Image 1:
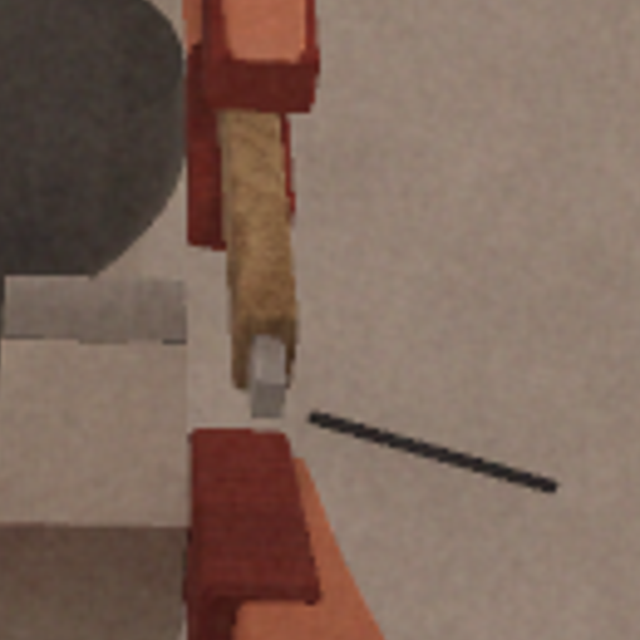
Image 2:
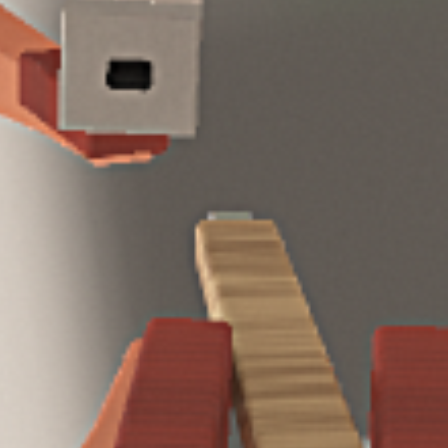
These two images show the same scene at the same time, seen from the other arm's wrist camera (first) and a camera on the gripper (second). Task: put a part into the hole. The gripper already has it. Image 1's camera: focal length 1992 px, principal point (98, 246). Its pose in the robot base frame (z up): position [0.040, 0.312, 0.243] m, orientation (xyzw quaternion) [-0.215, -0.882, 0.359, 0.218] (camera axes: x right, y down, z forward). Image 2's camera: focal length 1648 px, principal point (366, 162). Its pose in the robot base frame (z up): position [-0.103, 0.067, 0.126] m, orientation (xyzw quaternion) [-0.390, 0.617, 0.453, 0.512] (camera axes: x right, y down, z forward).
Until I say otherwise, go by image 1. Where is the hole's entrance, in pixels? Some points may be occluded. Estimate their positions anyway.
(93, 342)
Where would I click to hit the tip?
(268, 401)
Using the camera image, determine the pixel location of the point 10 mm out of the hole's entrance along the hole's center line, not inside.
(96, 254)
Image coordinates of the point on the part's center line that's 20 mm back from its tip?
(258, 254)
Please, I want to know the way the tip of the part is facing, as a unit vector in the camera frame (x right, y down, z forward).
[-0.02, 0.60, -0.80]
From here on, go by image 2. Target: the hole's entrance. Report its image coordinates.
(129, 74)
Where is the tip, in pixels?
(229, 223)
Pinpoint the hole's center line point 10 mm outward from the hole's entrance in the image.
(124, 99)
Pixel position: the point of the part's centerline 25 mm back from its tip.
(258, 314)
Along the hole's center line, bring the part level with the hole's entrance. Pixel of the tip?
(229, 208)
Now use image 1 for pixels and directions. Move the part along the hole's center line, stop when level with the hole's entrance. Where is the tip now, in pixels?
(271, 446)
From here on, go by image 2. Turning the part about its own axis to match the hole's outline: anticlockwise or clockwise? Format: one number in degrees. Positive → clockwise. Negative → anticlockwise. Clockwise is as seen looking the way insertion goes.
1.1
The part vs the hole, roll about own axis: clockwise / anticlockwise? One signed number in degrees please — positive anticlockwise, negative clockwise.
1.1
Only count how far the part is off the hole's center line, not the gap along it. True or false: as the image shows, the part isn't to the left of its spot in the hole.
True
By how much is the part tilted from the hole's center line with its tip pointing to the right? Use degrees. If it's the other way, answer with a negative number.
-5.8
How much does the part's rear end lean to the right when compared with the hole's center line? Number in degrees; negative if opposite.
5.8
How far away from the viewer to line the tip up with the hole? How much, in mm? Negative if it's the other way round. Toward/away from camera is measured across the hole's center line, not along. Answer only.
-14
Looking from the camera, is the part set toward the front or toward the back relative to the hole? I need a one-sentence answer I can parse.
It is set toward the back.
